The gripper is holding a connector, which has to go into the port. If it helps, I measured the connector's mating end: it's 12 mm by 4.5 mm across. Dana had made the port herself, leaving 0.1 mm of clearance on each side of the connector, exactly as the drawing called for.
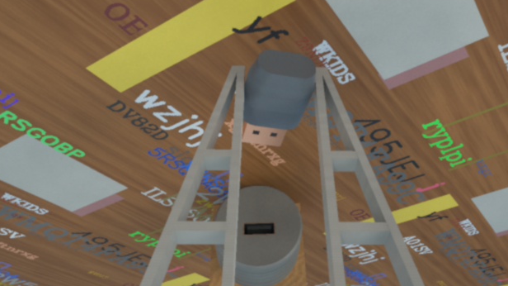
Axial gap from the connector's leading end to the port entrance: 62.9 mm
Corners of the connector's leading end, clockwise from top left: (241, 130), (280, 135), (280, 147), (241, 142)
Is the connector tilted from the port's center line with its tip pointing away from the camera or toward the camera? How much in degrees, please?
Toward, 1°
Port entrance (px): (259, 228)
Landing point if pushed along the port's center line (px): (258, 228)
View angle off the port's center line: 25°
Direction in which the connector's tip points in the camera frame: [-0.24, 0.65, 0.72]
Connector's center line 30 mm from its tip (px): (284, 71)
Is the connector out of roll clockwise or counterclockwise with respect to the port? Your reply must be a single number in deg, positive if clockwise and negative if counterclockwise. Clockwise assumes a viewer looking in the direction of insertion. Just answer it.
2
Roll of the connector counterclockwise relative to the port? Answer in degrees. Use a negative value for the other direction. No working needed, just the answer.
-2
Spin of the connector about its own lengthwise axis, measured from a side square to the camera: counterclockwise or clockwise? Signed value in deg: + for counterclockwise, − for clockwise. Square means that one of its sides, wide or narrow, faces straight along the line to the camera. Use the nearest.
15
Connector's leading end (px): (261, 138)
